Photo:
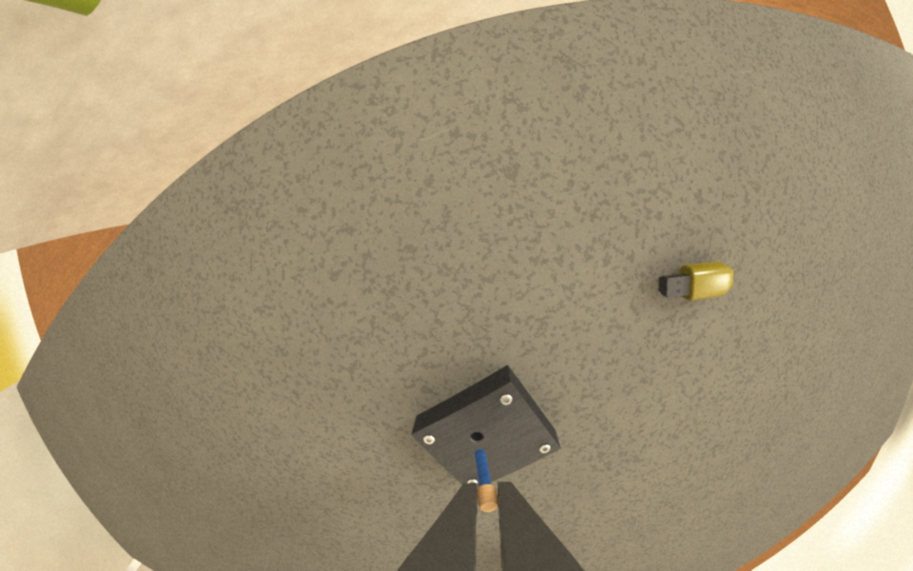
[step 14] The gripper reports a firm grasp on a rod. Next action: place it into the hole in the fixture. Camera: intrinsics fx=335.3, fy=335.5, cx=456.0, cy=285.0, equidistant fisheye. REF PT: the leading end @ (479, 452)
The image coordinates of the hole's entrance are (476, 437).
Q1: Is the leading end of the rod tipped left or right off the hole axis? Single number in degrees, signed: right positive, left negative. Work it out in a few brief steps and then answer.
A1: Leading end at (479, 452)
20 mm back along its center line: (486, 490)
If it were straight, that would be at (479, 490)
The difference has a component of 6.4 px right
At about 2.92 px/mm, that's 6.4 / 2.92 = 2.2 mm
Its rear end leans asin(2.2 / 20) = 6° that way, so its leading end points left
=> -6

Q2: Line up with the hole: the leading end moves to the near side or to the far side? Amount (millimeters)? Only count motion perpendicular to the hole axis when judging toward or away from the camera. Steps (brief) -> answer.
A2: Leading end at (479, 452), hole at (476, 437)
Gap along the axis ≈ 10.1 mm
Pushed straight in, it lands at (479, 436)
Its miss has a component of 0.5 px to the near side
Scale that way ≈ 1.78 px/mm
Offset = 0.5 / 1.78 = 0.3 mm
=> 0.3 mm to the far side
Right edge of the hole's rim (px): (483, 437)
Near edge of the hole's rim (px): (476, 432)
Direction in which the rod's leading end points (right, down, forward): [-0.05, -0.25, 0.97]
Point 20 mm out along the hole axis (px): (476, 471)
